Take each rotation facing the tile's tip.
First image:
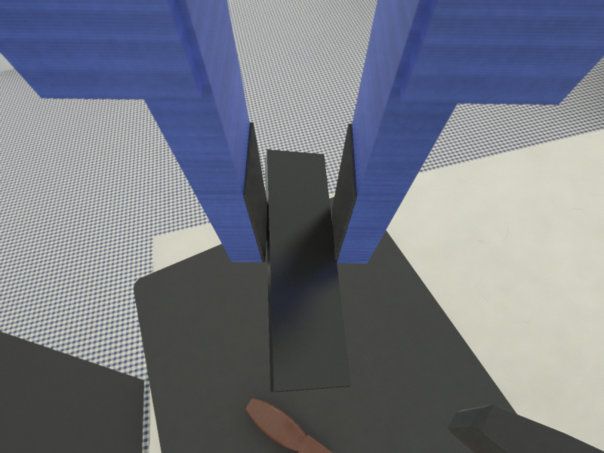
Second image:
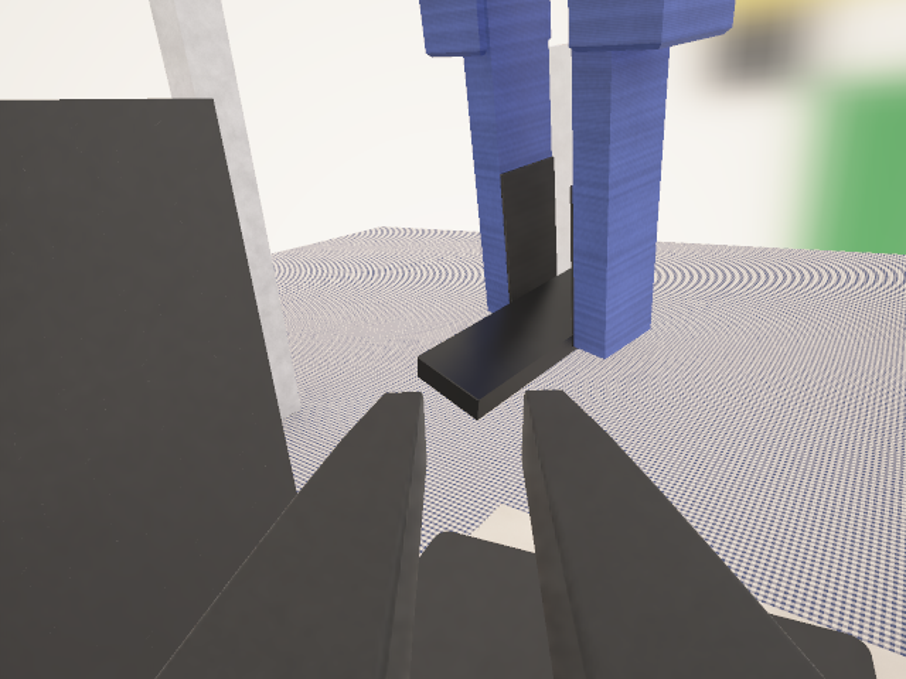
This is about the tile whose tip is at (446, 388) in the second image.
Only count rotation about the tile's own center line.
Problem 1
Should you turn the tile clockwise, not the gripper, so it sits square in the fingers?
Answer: no
